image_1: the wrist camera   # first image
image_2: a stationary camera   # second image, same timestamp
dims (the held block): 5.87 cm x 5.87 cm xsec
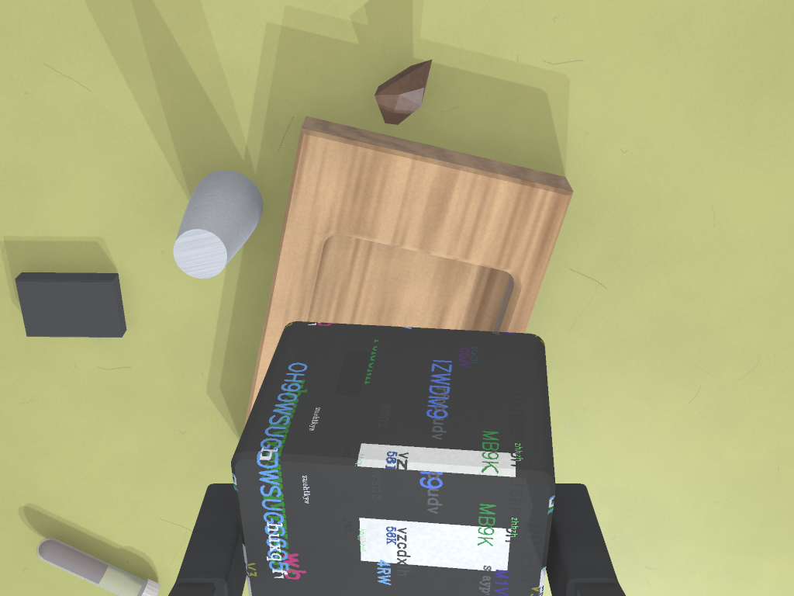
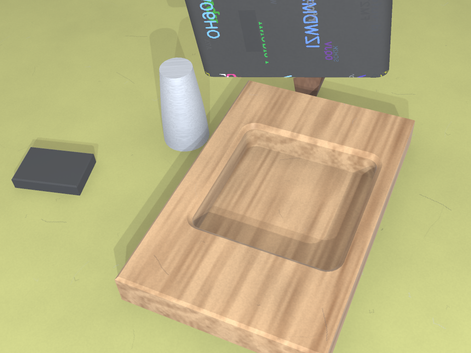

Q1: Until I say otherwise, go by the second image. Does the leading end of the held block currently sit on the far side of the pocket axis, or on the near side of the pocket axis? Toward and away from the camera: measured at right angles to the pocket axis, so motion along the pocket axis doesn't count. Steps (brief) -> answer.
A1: The second image: leading end at (303, 19), pocket at (287, 189)
The first image: leading end at (412, 428), pocket at (400, 340)
Let g be the gap along the axis, d the offset away from the second image's camera, and s the offset to the right in the second image
s ≈ 4.9 mm
In the second image it looks 58.1 mm out along the axis: 0.66 g + 0.75 d - 0.01 s = 58.1
In the first image it looks 20.9 mm out along the axis: 0.48 g - 0.87 d - 0.11 s = 20.9
Solving: g = 71.4 mm, d = 14.7 mm
Answer: Far side
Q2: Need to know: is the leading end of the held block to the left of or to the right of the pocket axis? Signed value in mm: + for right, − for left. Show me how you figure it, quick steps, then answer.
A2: Leading end at (303, 19), pocket at (287, 189)
Gap along the axis ≈ 71.5 mm
Pushed straight in, it lands at (299, 163)
Its miss has a component of 11.8 px right
Scale that way ≈ 2.39 px/mm
Offset = 11.8 / 2.39 = 4.9 mm
Answer: 4.9
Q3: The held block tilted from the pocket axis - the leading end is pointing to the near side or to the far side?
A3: Far side
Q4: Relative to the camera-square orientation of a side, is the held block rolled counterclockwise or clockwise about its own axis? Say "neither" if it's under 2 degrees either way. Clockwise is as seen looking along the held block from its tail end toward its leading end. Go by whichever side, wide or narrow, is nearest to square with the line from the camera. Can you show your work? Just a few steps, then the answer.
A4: Across its leading end, its midline runs from (223, 21) to (388, 17)
Square to the camera, that would run from (221, 30) to (387, 8)
So it's rolled about 10° clockwise
Answer: Clockwise
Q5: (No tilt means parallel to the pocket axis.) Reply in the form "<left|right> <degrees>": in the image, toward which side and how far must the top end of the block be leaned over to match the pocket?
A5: right 6
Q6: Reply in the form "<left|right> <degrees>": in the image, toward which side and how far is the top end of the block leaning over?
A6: left 6
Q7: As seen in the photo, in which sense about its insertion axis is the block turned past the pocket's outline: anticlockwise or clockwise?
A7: anticlockwise
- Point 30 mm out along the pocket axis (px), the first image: (399, 390)
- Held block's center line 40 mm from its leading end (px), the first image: (394, 556)
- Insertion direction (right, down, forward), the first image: [0.01, -0.44, 0.90]
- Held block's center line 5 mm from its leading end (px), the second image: (302, 7)
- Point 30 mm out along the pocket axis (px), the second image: (287, 136)
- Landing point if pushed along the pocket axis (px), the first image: (410, 297)
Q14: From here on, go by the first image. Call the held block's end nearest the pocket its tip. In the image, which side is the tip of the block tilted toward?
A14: Right
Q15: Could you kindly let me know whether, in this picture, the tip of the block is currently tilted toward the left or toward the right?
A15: The tip is tilted toward the right.
